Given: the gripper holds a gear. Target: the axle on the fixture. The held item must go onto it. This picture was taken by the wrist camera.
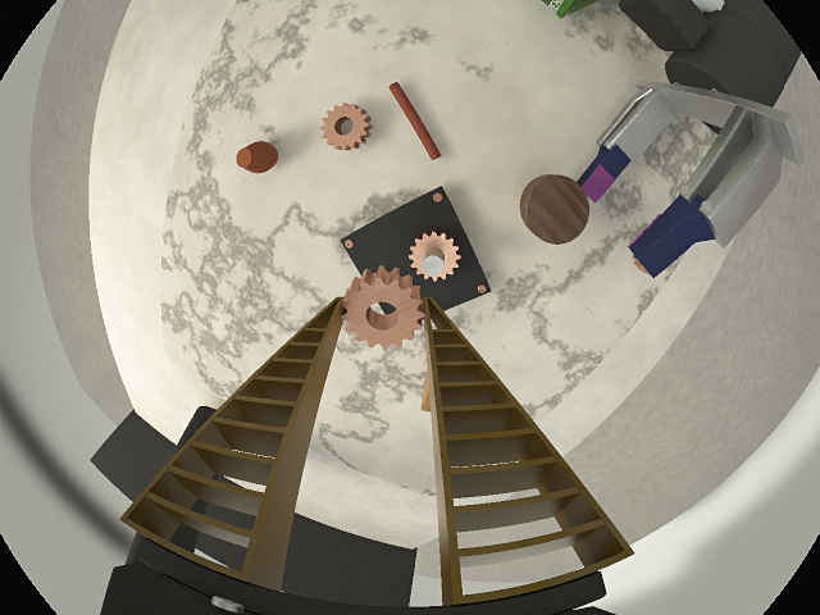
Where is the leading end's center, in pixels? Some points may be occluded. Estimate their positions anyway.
[384, 301]

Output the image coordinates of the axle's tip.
[432, 266]

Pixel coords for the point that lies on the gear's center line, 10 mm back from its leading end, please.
[382, 313]

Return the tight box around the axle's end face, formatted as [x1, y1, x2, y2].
[422, 255, 443, 276]

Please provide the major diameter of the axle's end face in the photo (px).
22 px

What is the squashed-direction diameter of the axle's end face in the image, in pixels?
20 px

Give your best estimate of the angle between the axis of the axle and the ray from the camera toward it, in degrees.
19 degrees

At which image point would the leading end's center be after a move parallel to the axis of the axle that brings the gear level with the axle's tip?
[402, 263]

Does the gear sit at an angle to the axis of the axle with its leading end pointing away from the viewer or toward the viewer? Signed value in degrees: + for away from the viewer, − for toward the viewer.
-1
